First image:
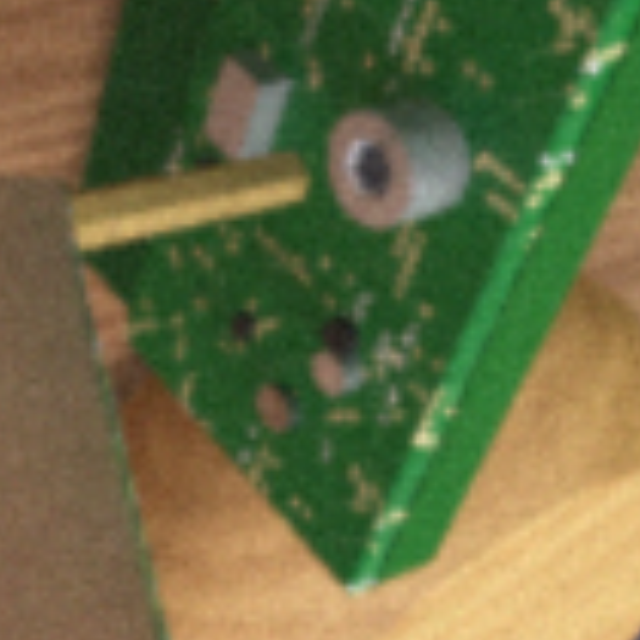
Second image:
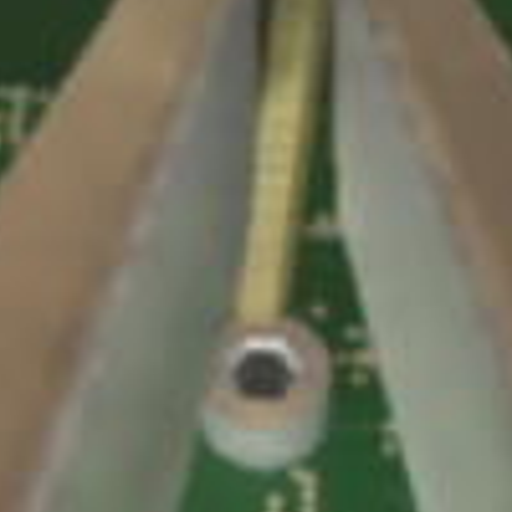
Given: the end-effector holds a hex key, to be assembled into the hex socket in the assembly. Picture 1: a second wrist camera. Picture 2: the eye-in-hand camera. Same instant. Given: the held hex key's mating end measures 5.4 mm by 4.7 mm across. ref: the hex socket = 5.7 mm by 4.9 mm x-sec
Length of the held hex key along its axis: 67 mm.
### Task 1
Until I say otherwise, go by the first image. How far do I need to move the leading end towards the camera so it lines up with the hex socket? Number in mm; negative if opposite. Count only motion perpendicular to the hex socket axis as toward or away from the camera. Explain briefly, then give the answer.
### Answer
The first image: leading end at (292, 174), hex socket at (368, 170)
The second image: leading end at (255, 299), hex socket at (262, 370)
Let g be the gap along the axis, d the offset away from the first image's camera, and s the offset downward in the first image
s ≈ -1.7 mm
In the first image it looks 7.1 mm out along the axis: 0.75 g + 0.66 d = 7.1
In the second image it looks -0.4 mm across the axis (right is positive): -0.68 d - 0.73 s = -0.4
Solving: g = 7.3 mm, d = 2.4 mm
So: +2.4
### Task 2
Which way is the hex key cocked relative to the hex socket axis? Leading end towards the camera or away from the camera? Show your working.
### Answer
If it were straight, the hex key would be seen about 51° from end-on
It's seen about 48° from end-on
Its tail end leans 51 - 48 = 3° towards the camera, so its leading end points away from the camera
So: Away
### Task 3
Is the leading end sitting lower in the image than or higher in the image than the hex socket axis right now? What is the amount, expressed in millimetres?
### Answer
Higher, 1.7 mm
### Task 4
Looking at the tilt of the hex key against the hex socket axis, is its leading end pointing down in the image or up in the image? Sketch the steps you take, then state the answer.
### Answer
Leading end at (292, 174)
20 mm back along its center line: (132, 209)
If it were straight, that would be at (128, 222)
The difference has a component of 11.3 px up in the image
At about 10.68 px/mm, that's 11.3 / 10.68 = 1.1 mm
Its tail end leans asin(1.1 / 20) = 3° that way, so its leading end points down in the image
So: Down
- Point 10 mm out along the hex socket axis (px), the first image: (291, 193)
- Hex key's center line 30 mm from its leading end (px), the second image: (280, 96)
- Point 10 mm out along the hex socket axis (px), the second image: (260, 314)
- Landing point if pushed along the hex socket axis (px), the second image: (257, 341)
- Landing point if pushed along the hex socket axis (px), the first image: (348, 158)
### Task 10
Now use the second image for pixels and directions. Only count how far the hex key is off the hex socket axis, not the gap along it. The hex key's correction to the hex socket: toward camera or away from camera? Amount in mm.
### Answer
Toward camera, 2.9 mm.
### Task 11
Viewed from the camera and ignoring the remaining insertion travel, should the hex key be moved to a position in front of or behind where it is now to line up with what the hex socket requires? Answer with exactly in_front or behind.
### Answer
in_front
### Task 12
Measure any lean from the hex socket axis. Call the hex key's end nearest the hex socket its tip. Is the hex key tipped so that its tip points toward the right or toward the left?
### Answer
Its tip points toward the left.
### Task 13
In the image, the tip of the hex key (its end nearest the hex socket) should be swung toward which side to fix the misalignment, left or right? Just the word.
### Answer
right
